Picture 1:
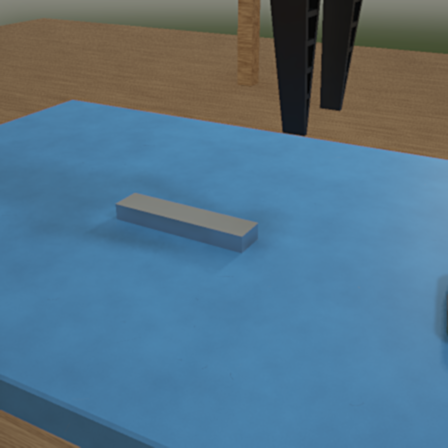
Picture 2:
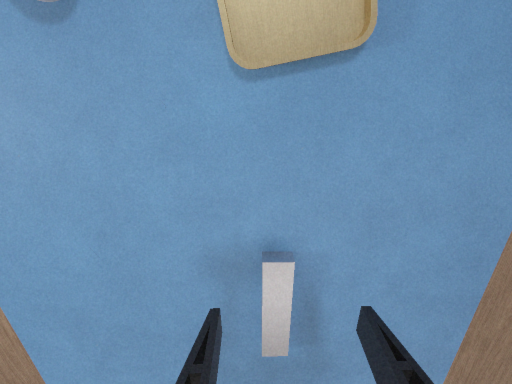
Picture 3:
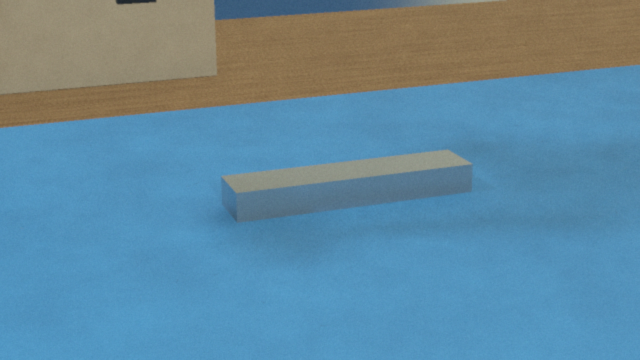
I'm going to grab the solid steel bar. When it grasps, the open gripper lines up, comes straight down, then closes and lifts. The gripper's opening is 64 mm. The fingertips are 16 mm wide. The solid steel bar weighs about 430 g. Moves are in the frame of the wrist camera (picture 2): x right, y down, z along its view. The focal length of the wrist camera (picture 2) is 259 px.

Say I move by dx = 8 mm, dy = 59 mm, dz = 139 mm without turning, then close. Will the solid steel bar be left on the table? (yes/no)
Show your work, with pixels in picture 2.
Open fingertips: [247, 311] and [311, 310]
Their height above the table: 10 mm
Way in: clear.
The fingers overlap it by 5 mm from their tips.
Width at the pads: 28 mm
Once gripped, the pads press on it head-on.
Weight: about 430 g
Center of mass: [275, 307], 2 mm horizontally from the middle of where it's gripped
The pads can hold that.
Answer: no

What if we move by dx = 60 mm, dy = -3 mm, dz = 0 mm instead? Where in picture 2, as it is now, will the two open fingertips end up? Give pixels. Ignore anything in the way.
[349, 313] and [486, 311]

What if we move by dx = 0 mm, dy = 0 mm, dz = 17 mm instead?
[225, 304] and [345, 303]
